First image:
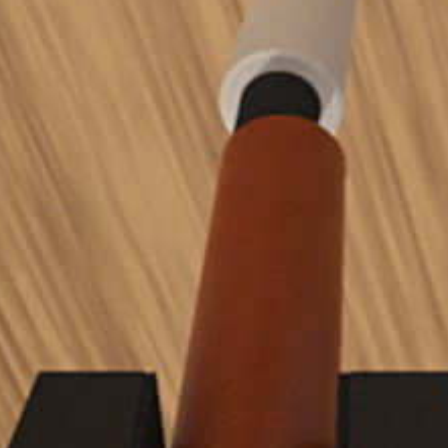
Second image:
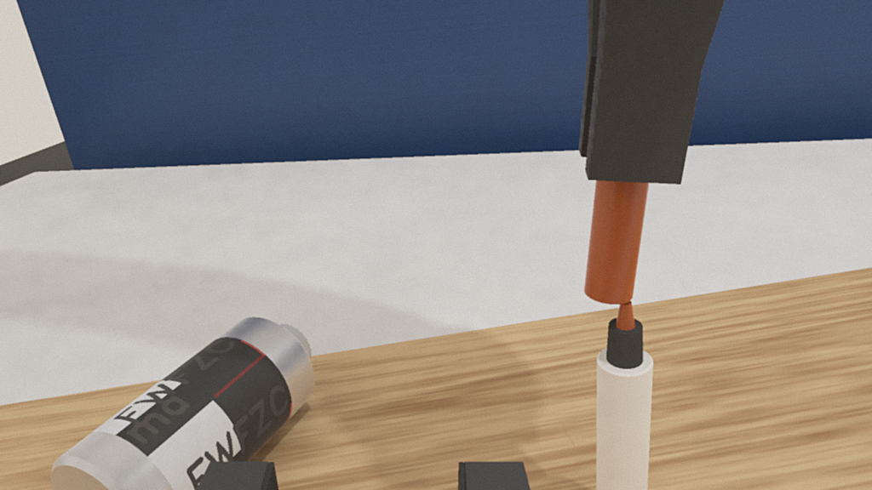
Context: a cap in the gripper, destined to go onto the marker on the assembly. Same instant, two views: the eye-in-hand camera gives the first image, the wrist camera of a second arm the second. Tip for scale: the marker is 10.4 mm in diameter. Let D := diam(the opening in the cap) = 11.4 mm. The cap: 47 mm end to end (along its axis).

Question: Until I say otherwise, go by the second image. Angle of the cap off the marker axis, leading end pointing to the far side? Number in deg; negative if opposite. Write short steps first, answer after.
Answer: If it were straight, the cap would be seen about 61° from end-on
It's seen about 64° from end-on
Its rear end leans 64 - 61 = 3° to the far side, so its leading end points to the near side
Answer: -3
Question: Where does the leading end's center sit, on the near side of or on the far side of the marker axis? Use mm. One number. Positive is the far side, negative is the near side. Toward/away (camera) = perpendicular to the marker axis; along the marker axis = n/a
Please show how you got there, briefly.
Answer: The second image: leading end at [608, 293], marker at [625, 302]
The first image: leading end at [283, 164], marker at [260, 192]
Let g be the gap along the axis, d the offset away from the second image's camera, and s the offset to the right in the second image
s ≈ -4.8 mm
In the second image it looks 2.1 mm out along the axis: 0.87 g + 0.5 d + 0.01 s = 2.1
In the first image it looks 1.7 mm across the axis (right is positive): 1.0 d + 0.1 s = 1.7
Solving: g = 1.2 mm, d = 2.2 mm
Answer: 2.2
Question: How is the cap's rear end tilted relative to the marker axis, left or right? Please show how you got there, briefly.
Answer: Leading end at [608, 293]
30 mm back along its center line: [620, 192]
If it were straight, that would be at [609, 194]
The difference has a component of 11.6 px right
At about 3.95 px/mm, that's 11.6 / 3.95 = 2.9 mm
Its rear end leans asin(2.9 / 30) = 6° that way, so its leading end points left
Answer: Right
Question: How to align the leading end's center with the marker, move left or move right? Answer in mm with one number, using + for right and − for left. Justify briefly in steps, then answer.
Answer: Leading end at [608, 293], marker at [625, 302]
Gap along the axis ≈ 1.2 mm
Pushed straight on, it lands at [608, 297]
Its miss has a component of 18.0 px left
Scale that way ≈ 3.72 px/mm
Offset = 18.0 / 3.72 = 4.8 mm
Answer: 4.8
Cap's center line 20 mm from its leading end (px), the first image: [270, 302]
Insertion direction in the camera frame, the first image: [0.05, -0.38, 0.92]
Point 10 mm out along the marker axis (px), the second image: [626, 270]
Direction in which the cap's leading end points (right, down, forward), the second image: [-0.01, 0.93, 0.37]
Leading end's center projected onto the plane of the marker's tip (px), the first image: [285, 158]
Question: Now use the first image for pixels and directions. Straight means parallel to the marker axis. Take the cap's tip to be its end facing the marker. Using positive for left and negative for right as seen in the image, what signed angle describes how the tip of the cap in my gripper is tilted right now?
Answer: 4°
